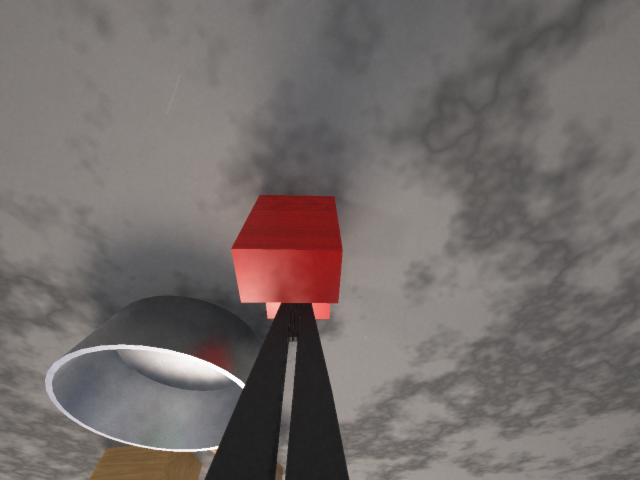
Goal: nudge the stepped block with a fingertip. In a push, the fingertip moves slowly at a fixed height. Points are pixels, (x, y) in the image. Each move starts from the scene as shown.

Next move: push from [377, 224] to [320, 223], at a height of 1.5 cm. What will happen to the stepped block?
It slides, and turns counterclockwise by about 20° (seen from above).

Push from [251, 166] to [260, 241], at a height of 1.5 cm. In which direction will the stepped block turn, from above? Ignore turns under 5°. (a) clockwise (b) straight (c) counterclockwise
c

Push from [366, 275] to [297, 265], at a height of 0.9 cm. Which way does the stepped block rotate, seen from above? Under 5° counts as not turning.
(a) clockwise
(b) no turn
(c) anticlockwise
a

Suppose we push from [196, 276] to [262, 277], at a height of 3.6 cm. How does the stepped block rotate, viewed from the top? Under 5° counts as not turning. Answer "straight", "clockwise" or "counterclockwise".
straight

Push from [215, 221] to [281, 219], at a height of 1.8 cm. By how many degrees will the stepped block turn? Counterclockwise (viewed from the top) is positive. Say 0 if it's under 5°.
-28
